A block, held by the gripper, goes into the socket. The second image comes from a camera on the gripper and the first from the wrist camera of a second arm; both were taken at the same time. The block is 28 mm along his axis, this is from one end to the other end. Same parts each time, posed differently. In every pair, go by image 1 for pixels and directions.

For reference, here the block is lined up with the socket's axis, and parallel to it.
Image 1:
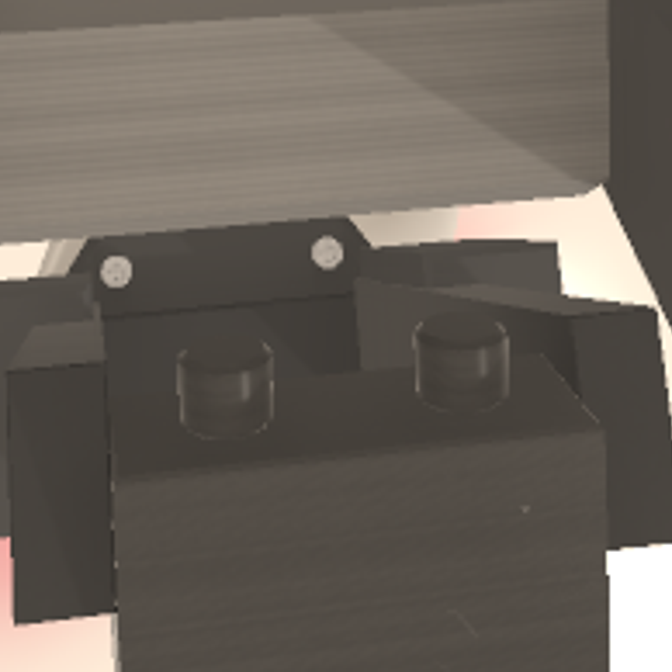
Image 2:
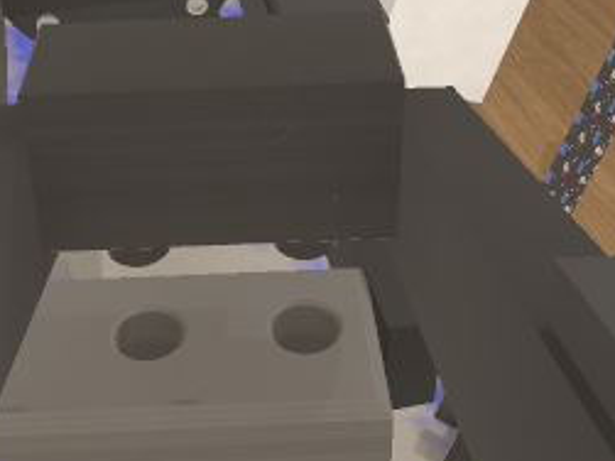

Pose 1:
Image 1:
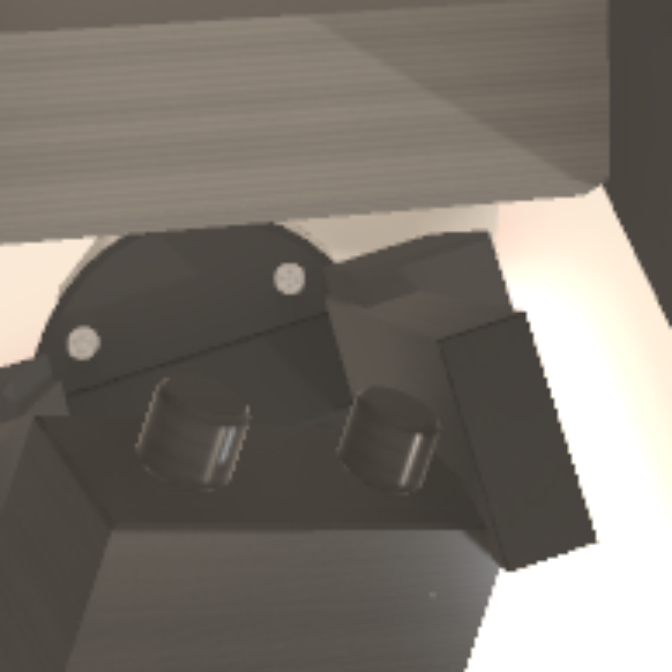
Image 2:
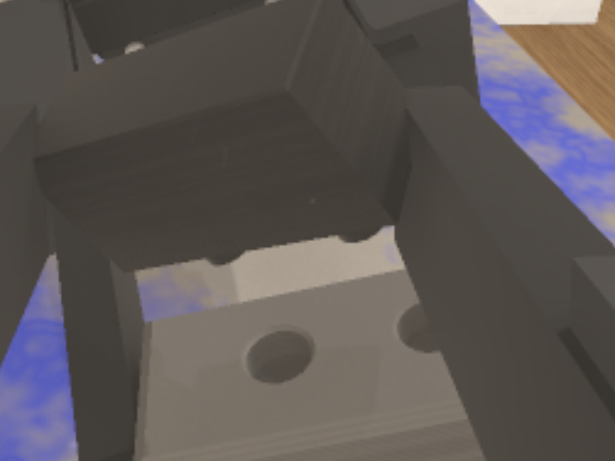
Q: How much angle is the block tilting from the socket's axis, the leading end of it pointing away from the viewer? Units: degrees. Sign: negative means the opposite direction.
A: 1.3

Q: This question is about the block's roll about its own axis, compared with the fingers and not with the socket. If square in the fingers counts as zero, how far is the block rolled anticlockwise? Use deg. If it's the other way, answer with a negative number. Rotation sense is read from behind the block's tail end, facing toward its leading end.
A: -22.3

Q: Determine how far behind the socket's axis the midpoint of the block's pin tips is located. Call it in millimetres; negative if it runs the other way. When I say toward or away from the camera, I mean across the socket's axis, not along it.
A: -2.1

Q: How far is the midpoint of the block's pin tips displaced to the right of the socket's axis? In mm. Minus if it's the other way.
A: -3.2

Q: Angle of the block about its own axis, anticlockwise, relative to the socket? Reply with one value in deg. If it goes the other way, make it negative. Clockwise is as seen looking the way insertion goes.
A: -23.4

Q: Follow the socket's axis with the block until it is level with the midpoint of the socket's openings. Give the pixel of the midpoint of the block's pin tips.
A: [299, 185]

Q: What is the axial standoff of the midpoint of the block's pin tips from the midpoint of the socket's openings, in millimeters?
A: 18.1 mm

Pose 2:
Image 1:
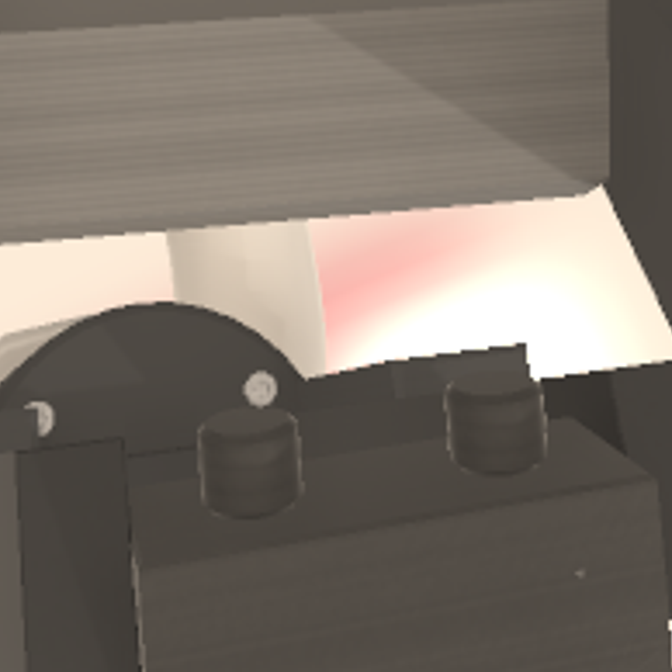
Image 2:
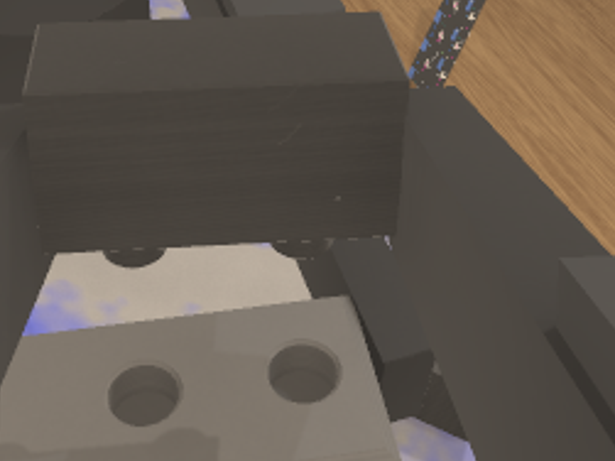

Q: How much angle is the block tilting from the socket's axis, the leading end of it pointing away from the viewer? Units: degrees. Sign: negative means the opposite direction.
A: 6.8

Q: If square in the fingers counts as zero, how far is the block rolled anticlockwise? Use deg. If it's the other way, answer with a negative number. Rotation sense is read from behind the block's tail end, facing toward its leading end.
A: 3.1

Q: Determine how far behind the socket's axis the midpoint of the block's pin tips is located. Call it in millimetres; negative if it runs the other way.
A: -7.8

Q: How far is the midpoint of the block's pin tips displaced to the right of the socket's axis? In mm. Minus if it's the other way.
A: 2.1

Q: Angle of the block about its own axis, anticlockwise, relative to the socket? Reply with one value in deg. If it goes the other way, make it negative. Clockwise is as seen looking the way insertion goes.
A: -4.3

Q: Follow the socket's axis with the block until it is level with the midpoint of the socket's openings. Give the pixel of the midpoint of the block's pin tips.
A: [365, 203]

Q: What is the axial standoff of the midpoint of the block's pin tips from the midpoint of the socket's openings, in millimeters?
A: 15.8 mm

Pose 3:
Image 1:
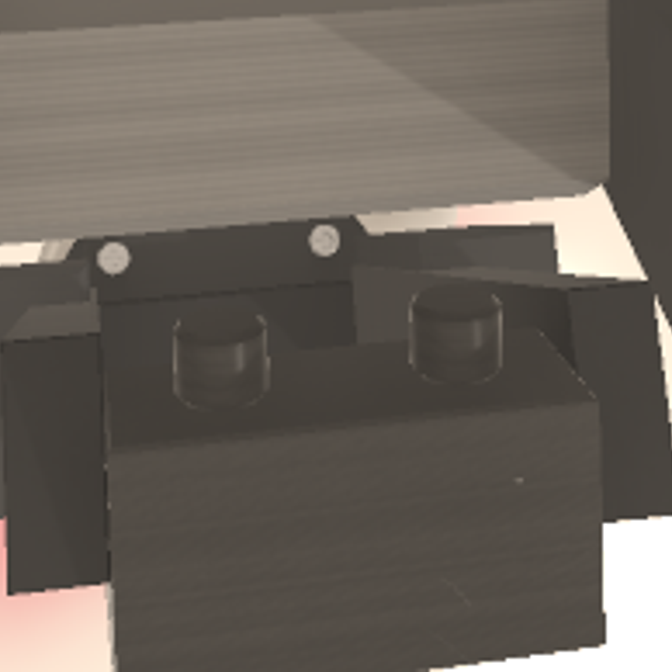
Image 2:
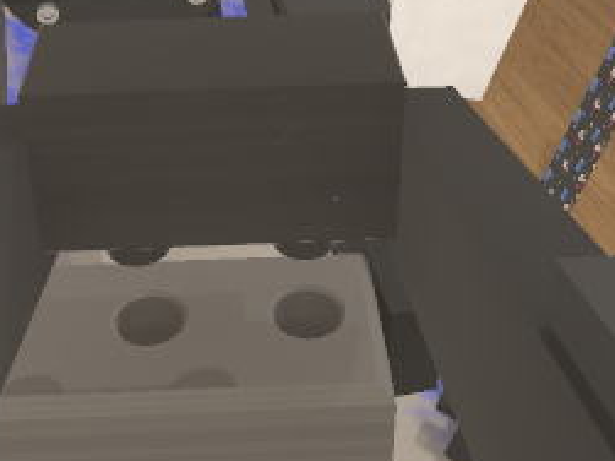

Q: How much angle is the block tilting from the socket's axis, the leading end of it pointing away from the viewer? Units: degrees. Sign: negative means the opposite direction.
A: -0.2

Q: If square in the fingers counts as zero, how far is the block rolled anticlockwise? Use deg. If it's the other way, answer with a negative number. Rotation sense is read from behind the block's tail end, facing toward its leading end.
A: 0.0

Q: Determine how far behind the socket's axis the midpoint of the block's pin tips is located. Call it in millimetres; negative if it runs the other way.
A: 0.1

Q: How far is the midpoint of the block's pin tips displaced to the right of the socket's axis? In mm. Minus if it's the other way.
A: -0.4

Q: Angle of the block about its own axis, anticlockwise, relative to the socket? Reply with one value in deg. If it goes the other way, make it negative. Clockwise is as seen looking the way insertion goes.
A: 0.0

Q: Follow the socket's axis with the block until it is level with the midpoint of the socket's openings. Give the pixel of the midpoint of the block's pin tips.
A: [333, 177]

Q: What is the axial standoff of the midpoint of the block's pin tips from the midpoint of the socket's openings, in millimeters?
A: 11.3 mm

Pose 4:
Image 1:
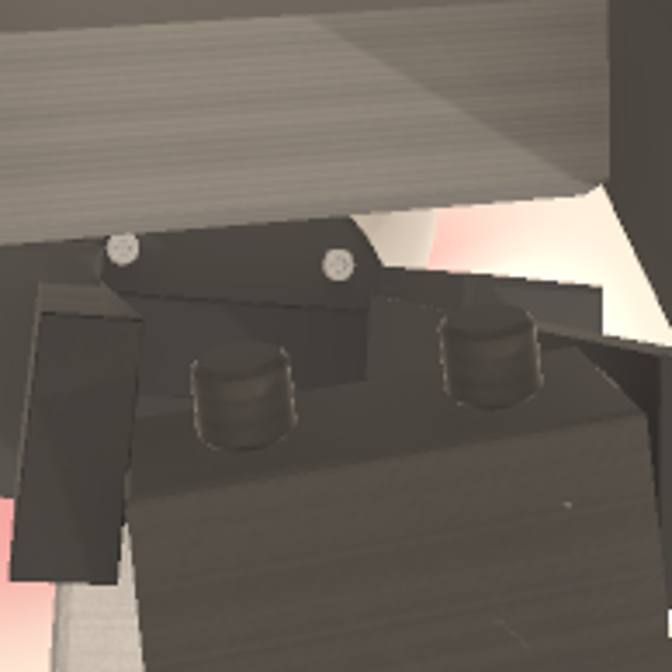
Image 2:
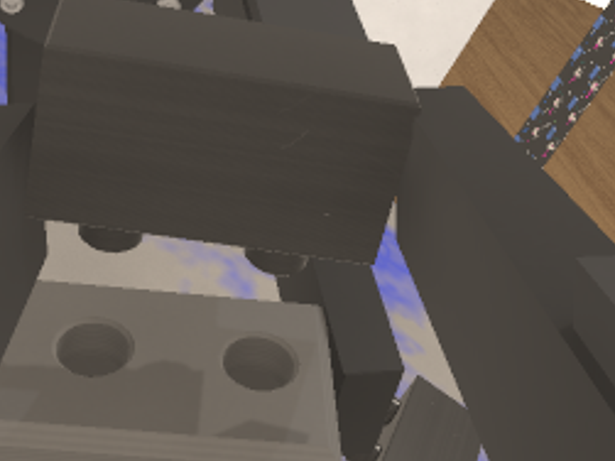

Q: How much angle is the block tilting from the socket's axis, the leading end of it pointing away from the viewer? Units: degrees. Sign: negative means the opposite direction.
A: 3.2

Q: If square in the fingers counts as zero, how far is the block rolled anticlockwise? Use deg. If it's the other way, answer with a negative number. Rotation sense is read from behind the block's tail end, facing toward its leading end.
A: 0.8

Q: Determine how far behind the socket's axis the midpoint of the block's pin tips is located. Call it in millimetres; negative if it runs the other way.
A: -6.1

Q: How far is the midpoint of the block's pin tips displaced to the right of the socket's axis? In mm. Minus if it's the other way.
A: 1.7

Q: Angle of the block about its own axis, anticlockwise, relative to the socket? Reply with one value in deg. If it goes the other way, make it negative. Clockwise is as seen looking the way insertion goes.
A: 0.7

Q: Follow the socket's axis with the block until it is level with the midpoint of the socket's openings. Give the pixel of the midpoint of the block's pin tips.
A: [359, 197]

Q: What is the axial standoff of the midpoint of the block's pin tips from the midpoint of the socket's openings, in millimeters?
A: 11.3 mm

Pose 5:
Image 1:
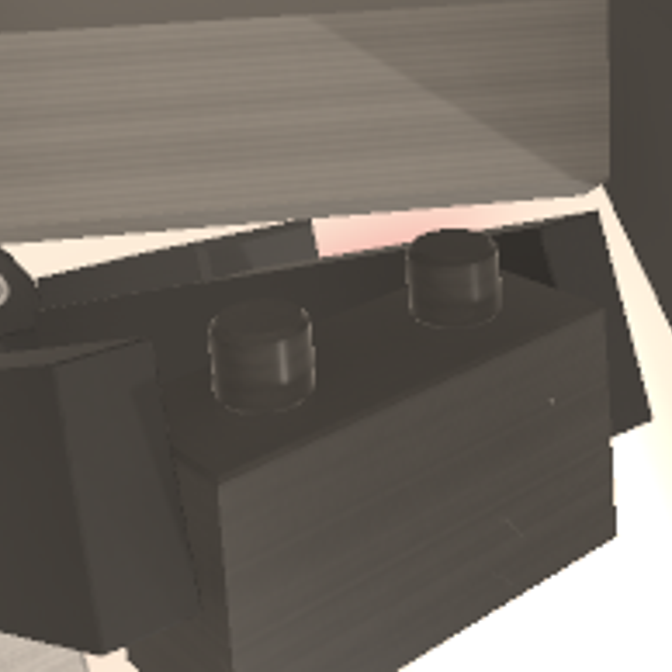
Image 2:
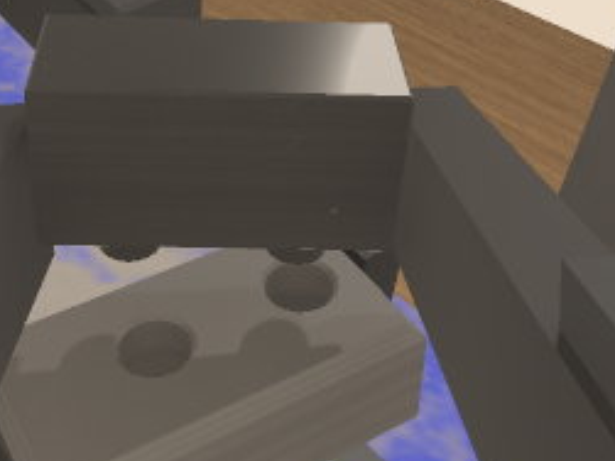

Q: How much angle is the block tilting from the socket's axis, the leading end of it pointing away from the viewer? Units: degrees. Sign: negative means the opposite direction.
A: -2.5

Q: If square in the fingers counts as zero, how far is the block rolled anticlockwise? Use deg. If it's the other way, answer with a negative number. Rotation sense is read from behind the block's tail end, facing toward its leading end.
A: 0.0

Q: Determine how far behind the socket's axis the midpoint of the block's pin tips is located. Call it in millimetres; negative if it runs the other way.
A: -4.9

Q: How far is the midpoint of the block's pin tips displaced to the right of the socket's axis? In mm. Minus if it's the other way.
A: 1.5

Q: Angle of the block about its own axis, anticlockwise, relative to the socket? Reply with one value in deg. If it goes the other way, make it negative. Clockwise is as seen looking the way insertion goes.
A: -28.3

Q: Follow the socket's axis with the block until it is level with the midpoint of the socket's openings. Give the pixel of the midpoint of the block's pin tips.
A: [357, 193]

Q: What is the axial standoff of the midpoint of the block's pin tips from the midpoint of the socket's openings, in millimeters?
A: 6.9 mm
